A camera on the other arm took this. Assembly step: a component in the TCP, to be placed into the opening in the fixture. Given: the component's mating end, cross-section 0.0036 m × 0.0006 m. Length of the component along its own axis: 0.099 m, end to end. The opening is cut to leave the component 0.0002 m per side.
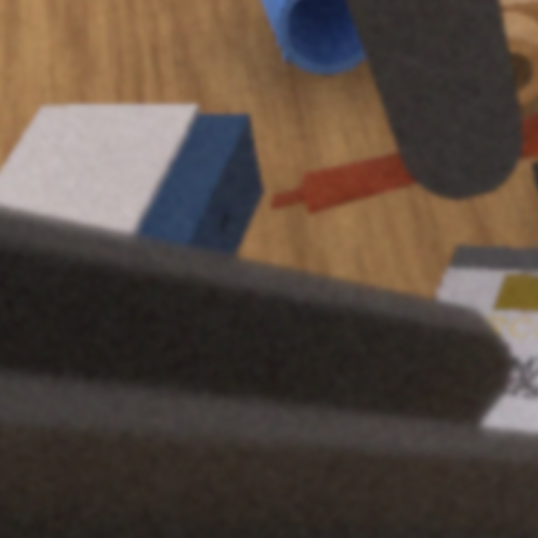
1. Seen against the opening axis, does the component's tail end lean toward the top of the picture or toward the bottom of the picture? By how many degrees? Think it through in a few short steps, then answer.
Tip at (271,202)
10 mm back along its center line: (345,183)
If it were straight, that would be at (346,202)
The difference has a component of 19.0 px toward the top of the picture
At about 7.83 px/mm, that's 19.0 / 7.83 = 2.4 mm
Its tail end leans asin(2.4 / 10) = 14° that way, so its tip points toward the bottom of the picture
Answer: 14° up
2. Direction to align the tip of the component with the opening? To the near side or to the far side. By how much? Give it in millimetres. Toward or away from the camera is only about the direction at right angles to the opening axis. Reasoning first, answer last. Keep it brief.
Tip at (271,202), opening at (224,222)
Gap along the axis ≈ 5.9 mm
Pushed straight in, it lands at (228,202)
Its miss has a component of 4.2 px to the far side
Scale that way ≈ 2.29 px/mm
Offset = 4.2 / 2.29 = 1.8 mm
Answer: 1.8 mm to the near side
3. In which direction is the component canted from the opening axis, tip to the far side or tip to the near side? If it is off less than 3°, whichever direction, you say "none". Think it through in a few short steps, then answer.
If it were straight, the component would be seen about 74° from end-on
It's seen about 81° from end-on
Its tail end leans 81 - 74 = 7° to the far side, so its tip points to the near side
Answer: near side
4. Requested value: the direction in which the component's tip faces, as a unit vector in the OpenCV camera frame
[-0.97, 0.23, 0.08]
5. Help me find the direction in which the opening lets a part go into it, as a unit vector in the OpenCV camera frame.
[-0.99, -0.03, 0.15]
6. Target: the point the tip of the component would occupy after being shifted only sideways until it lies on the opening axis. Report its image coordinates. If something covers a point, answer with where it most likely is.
(268,222)
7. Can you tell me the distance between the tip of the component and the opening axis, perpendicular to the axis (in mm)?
3.2
